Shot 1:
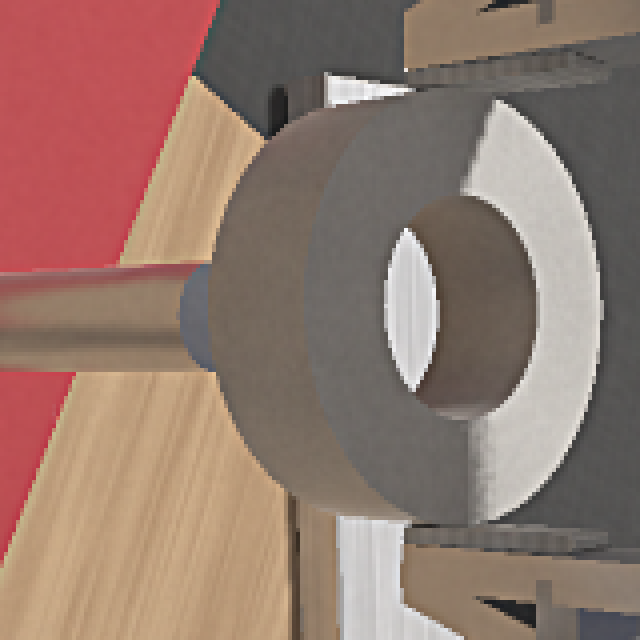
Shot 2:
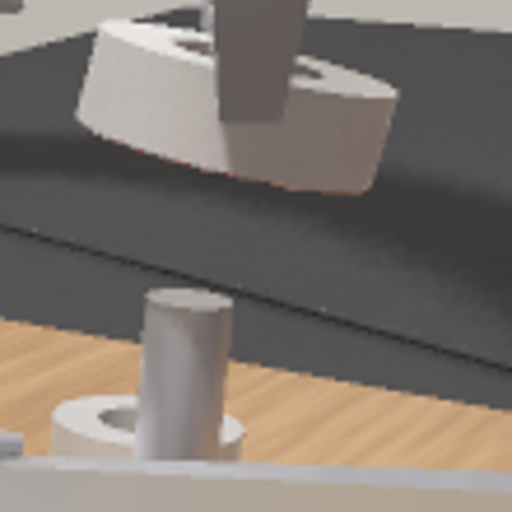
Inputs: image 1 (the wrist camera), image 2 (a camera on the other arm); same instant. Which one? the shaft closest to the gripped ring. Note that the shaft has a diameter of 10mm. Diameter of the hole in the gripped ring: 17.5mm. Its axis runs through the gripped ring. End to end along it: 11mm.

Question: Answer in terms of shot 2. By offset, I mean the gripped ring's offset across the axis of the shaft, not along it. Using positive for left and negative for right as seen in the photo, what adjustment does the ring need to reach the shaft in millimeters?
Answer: +2.0 mm

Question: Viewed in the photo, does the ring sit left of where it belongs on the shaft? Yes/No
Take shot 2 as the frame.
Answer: No

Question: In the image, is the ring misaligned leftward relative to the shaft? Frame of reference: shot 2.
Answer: No

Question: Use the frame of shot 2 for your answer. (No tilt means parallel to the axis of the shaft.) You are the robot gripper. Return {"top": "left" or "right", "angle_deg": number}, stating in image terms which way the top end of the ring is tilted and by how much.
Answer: {"top": "right", "angle_deg": 10}

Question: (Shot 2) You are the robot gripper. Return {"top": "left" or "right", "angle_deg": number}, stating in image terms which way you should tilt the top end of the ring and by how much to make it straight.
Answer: {"top": "left", "angle_deg": 10}
